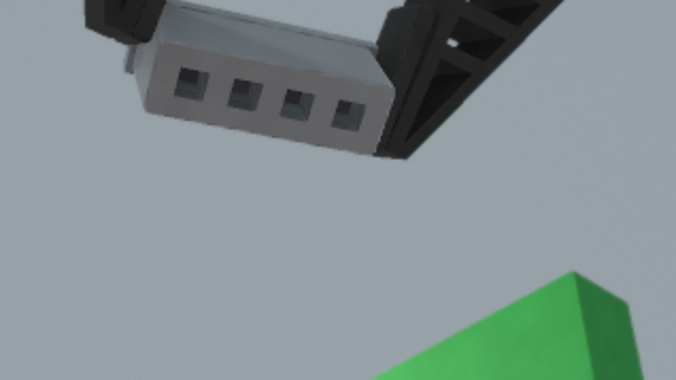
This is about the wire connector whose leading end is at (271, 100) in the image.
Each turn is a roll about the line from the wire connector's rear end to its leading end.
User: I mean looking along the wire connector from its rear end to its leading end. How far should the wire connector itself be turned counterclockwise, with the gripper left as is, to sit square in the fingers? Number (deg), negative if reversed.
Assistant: 13
